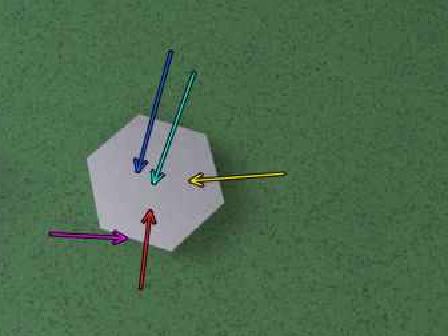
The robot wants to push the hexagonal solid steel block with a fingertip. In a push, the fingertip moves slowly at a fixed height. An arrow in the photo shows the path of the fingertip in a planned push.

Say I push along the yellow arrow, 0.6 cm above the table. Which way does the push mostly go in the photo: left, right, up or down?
left

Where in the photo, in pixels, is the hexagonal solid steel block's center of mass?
(153, 184)

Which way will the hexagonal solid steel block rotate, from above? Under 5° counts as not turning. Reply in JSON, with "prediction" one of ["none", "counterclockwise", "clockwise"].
{"prediction": "none"}
